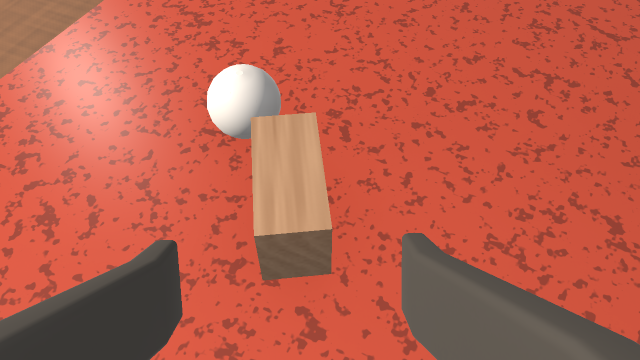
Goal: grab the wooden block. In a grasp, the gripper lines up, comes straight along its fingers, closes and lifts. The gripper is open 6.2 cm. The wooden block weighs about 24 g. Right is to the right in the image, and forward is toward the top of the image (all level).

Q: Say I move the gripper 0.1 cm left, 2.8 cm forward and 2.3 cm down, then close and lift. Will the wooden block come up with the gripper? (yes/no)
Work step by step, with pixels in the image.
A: Open fingertips: [204, 239] and [381, 234]
Their height above the table: 1.6 cm
Way in: clear.
The fingers overlap it by 1.5 cm from their tips.
Width at the pads: 2.5 cm
Once gripped, the pads press on it head-on.
Weight: about 24 g
Center of mass: [290, 193]
The pads can hold that.
Answer: yes

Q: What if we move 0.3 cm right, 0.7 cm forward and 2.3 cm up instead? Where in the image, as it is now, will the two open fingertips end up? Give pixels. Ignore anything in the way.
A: [178, 212] and [423, 205]

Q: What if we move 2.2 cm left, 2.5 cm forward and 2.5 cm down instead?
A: [145, 250] and [323, 245]

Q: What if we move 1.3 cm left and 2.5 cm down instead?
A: [157, 317] and [352, 312]

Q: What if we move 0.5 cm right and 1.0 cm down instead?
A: [205, 296] and [415, 290]

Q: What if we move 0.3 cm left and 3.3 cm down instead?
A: [191, 328] and [379, 322]

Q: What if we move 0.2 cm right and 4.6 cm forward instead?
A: [207, 157] and [392, 152]

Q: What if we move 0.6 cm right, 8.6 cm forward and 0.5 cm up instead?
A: [232, 68] and [397, 64]

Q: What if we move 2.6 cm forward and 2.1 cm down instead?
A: [207, 240] and [387, 235]
